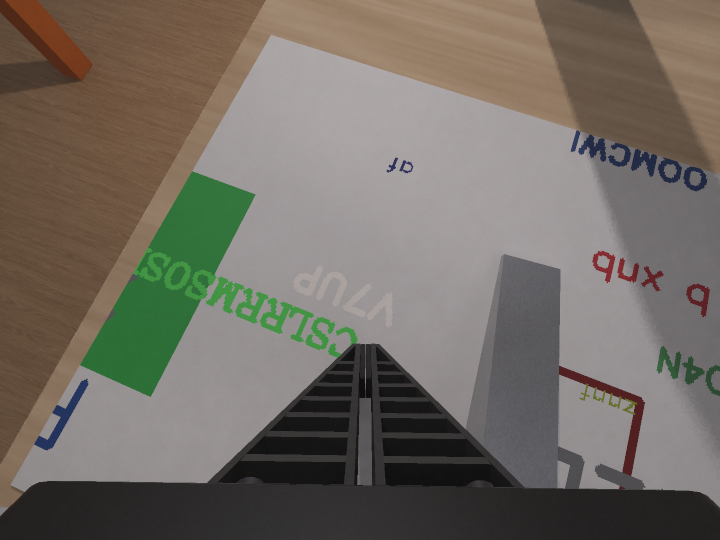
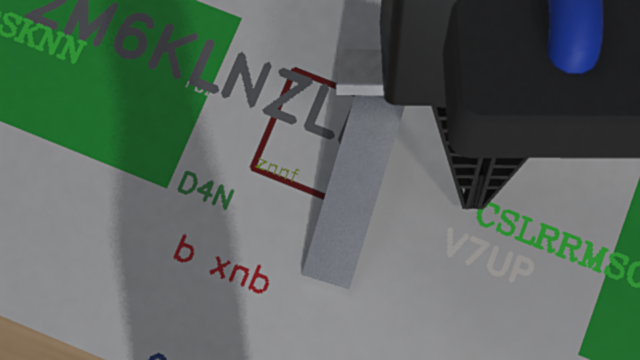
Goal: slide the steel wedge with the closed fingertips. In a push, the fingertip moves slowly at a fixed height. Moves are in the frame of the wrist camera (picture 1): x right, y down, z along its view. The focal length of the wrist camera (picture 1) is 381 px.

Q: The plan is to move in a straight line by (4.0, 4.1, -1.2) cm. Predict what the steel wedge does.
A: It slides, and turns counterclockwise by about 25° (seen from above).

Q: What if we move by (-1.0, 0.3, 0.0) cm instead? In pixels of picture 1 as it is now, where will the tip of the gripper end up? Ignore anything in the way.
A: (337, 360)

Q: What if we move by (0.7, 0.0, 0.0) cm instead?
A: (385, 352)
